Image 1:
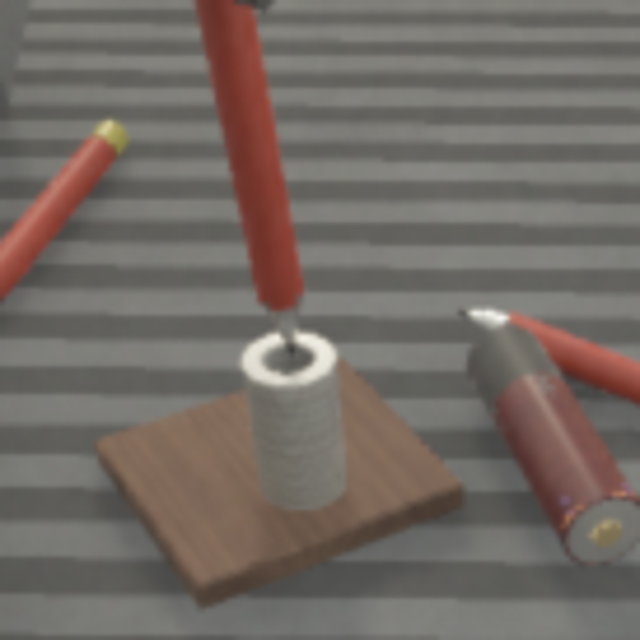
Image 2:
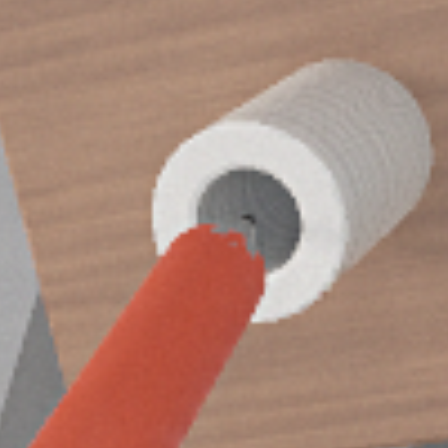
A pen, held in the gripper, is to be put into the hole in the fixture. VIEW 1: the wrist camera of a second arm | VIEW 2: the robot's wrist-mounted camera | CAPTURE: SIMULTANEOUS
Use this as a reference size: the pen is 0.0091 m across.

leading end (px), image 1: (292, 354)
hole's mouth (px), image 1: (288, 358)
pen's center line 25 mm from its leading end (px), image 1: (272, 254)
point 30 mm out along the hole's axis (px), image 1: (272, 224)
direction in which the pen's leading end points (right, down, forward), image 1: [0.04, 0.62, 0.79]
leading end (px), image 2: (248, 219)
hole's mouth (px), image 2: (246, 224)
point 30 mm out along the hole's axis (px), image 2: (131, 313)
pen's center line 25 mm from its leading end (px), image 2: (188, 315)
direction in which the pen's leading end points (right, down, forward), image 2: [0.22, -0.38, 0.90]
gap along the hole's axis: 1 mm
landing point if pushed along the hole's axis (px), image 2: (252, 216)
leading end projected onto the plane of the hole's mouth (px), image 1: (293, 358)
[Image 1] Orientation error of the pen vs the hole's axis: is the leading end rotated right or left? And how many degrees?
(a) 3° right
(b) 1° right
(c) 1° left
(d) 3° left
a
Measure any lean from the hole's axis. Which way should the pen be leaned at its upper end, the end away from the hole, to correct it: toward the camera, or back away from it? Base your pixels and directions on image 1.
Back away from it
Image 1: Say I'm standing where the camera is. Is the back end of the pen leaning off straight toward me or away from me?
Toward
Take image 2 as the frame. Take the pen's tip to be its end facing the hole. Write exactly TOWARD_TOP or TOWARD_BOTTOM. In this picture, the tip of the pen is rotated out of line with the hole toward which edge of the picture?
TOWARD_TOP
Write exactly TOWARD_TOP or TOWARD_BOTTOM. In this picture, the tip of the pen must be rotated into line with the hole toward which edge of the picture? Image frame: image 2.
TOWARD_BOTTOM
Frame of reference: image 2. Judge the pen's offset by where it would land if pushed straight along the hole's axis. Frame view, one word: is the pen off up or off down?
up
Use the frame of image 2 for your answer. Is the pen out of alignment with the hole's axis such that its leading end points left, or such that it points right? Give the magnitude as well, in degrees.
7° left
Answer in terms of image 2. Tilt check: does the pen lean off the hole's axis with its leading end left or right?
left
